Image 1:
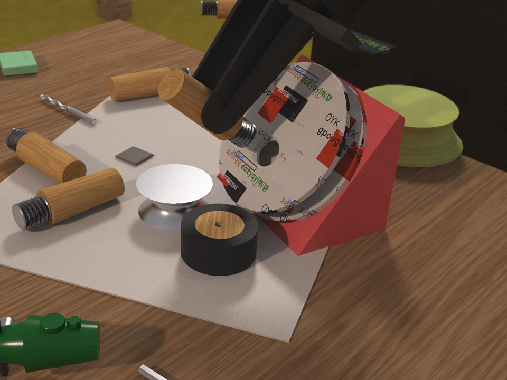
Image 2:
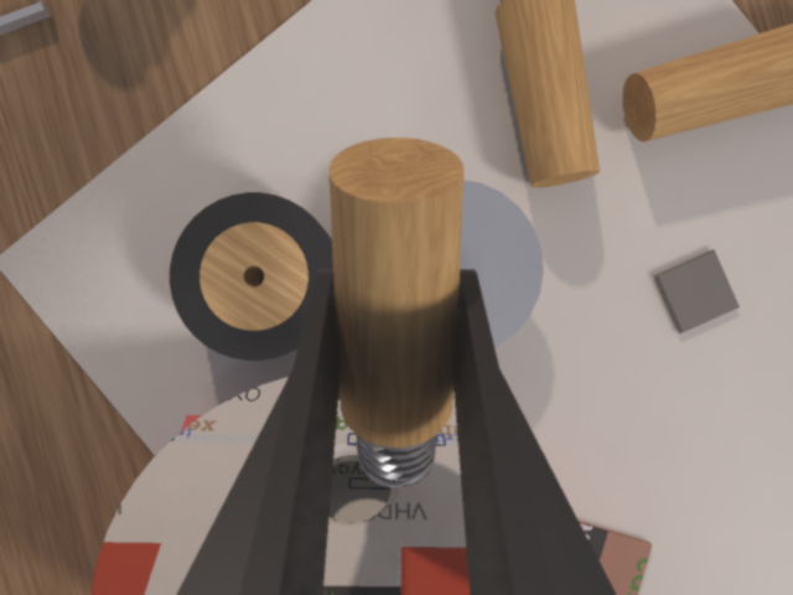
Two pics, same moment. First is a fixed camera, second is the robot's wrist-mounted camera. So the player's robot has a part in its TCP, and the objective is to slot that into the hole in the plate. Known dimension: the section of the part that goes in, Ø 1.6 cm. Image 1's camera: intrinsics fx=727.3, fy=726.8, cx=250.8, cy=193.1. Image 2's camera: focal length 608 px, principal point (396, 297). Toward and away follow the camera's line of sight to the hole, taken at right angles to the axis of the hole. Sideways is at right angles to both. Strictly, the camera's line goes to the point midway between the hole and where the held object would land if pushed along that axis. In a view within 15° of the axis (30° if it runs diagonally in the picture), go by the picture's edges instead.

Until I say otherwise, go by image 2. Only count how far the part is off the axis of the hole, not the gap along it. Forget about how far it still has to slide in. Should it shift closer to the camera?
No
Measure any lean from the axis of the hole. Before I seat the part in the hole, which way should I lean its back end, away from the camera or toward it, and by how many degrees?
Away from the camera, by 3 degrees.
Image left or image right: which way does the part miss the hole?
Image right
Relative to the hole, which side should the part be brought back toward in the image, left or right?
Left
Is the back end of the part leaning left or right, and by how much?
Left, 2°
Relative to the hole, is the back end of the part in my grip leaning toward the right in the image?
No
